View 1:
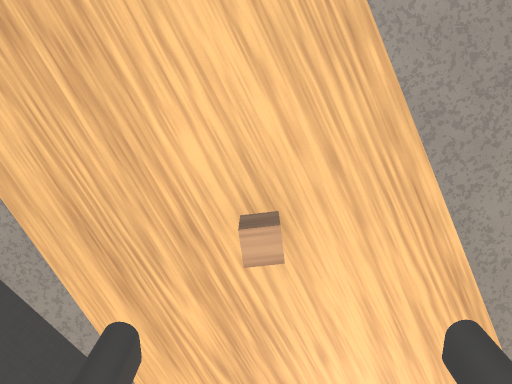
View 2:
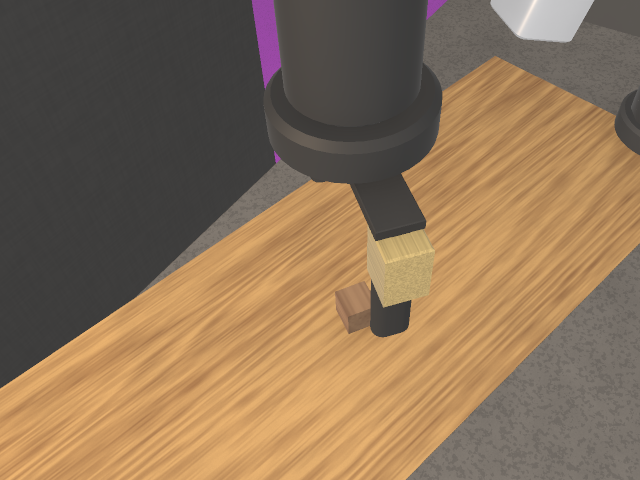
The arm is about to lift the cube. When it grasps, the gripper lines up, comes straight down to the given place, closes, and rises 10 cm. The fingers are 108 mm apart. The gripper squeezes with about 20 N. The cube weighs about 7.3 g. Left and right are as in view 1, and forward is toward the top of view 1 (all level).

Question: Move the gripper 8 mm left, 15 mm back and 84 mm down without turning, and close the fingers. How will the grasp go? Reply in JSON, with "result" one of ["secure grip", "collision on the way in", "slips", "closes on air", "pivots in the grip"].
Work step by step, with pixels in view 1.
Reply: Open fingertips: (172, 270) and (357, 269)
Their height above the table: 14 mm
Way in: clear.
The fingers overlap it by 9 mm from their tips.
They meet a corner or a slope.
That's too steep for friction to hold.
Answer: {"result": "slips"}
